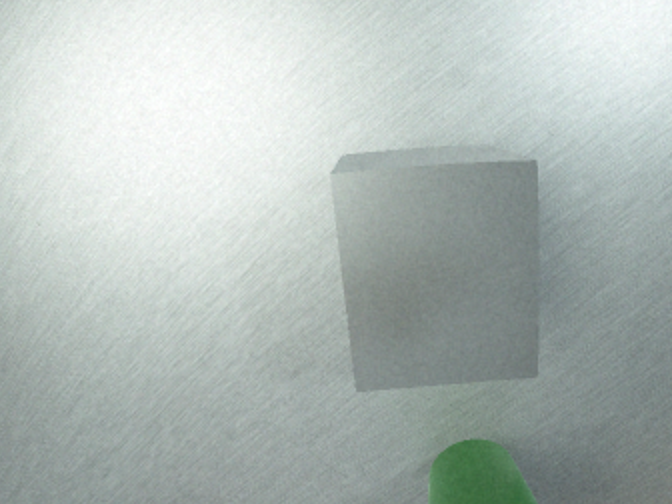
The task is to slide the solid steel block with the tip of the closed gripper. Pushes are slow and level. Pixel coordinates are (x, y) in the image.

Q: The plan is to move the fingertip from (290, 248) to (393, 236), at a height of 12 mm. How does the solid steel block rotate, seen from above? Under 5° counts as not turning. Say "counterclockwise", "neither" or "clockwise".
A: neither
